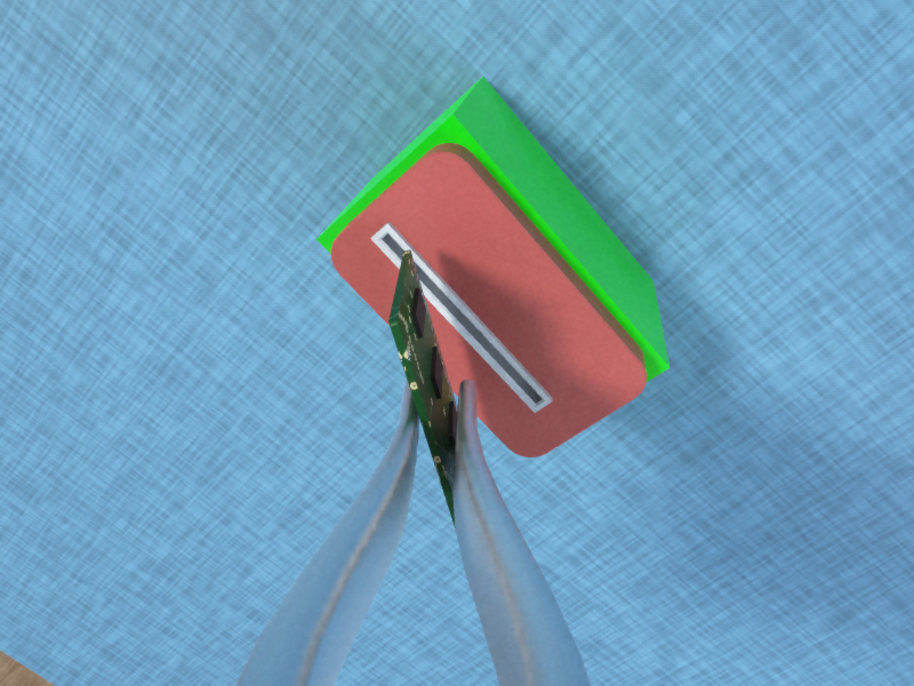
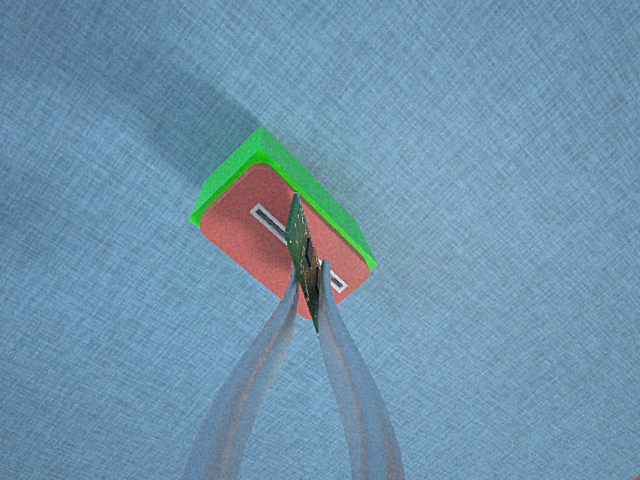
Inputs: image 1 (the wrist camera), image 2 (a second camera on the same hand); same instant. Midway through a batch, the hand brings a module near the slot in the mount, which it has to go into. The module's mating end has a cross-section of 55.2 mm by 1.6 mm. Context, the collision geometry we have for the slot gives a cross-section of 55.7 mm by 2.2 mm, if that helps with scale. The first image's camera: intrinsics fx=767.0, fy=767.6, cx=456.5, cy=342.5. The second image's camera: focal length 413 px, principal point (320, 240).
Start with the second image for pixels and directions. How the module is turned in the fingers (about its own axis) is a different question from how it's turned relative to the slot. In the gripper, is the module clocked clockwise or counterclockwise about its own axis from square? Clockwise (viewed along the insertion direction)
Counterclockwise
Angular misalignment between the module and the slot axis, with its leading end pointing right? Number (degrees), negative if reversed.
9
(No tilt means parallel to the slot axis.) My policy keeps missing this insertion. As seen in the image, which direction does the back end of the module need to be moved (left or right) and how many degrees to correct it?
Right, 9 degrees
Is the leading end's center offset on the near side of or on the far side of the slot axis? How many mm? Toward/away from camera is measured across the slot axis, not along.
5 mm to the near side
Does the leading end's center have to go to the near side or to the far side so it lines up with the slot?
Far side
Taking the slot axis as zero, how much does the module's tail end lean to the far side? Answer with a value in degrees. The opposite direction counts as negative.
1
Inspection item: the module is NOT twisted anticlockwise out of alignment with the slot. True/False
True
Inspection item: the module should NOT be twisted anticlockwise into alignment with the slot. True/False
False
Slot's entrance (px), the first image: (464, 322)
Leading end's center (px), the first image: (439, 360)
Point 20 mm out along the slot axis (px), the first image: (451, 363)
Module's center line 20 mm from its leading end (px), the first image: (437, 402)
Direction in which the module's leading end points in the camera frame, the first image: [0.01, -0.42, 0.91]
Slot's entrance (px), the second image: (301, 251)
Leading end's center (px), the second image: (313, 249)
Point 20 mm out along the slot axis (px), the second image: (305, 273)
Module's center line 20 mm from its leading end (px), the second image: (311, 274)
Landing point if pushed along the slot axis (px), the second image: (311, 239)
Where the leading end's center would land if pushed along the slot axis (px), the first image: (446, 341)
